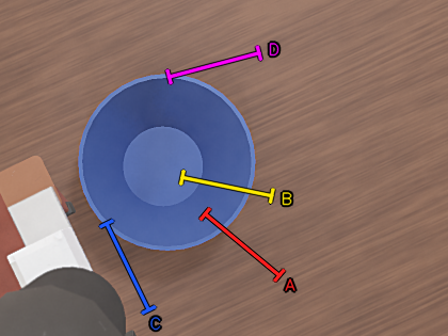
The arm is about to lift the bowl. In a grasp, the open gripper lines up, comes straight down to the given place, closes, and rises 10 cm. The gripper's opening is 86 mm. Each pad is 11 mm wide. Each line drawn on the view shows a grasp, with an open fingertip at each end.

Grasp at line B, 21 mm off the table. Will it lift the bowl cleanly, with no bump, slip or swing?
No.
